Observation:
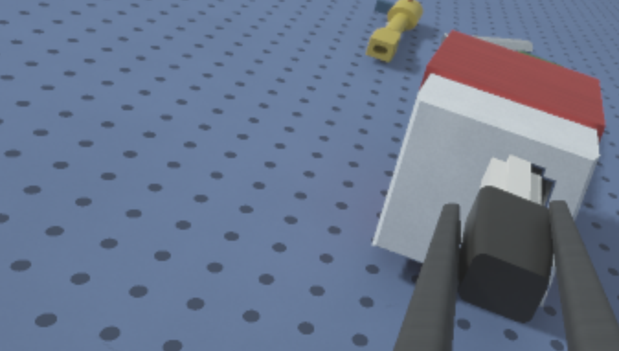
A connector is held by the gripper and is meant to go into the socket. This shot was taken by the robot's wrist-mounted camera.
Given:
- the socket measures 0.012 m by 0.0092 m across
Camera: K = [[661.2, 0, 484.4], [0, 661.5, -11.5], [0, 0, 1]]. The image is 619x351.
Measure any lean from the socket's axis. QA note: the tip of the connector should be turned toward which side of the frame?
Right
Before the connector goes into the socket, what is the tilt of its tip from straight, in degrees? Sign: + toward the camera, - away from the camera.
+4°
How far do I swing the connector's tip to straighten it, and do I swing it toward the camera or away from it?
4°, away from the camera
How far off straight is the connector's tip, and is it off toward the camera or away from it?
4°, toward the camera
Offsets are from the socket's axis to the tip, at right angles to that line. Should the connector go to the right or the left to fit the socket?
It should go to the right.
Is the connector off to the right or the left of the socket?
It's off to the left.
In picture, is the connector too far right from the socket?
No
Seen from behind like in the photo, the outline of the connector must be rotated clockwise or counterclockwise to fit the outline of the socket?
counterclockwise
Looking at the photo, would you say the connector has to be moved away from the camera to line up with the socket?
Yes
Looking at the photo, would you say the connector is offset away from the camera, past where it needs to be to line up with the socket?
No
